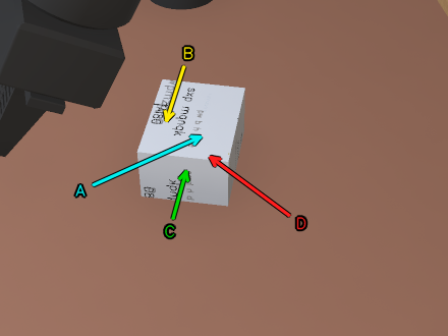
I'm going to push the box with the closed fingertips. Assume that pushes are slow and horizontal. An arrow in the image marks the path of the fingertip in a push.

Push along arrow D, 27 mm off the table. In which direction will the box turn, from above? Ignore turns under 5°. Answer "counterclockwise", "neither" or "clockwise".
clockwise
